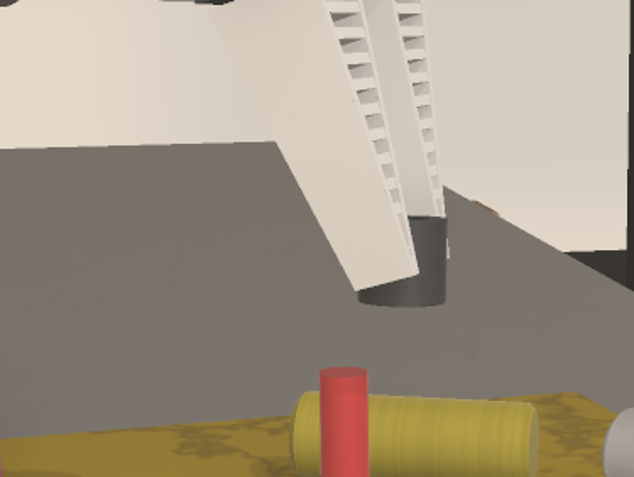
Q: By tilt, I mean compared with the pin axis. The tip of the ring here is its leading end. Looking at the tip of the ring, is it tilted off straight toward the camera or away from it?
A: Toward

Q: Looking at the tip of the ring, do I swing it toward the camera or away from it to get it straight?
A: Away

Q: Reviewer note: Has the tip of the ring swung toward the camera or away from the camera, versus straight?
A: The tip has swung 3° toward the camera.

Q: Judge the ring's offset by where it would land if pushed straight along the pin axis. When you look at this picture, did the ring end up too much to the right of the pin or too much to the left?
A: right

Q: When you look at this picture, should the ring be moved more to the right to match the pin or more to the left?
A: left

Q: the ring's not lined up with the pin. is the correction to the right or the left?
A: to the left

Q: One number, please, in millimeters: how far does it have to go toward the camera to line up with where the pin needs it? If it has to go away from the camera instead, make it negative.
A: -4.9 mm

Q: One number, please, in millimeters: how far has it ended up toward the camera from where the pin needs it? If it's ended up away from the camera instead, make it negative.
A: +4.9 mm

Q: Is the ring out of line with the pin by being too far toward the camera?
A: Yes
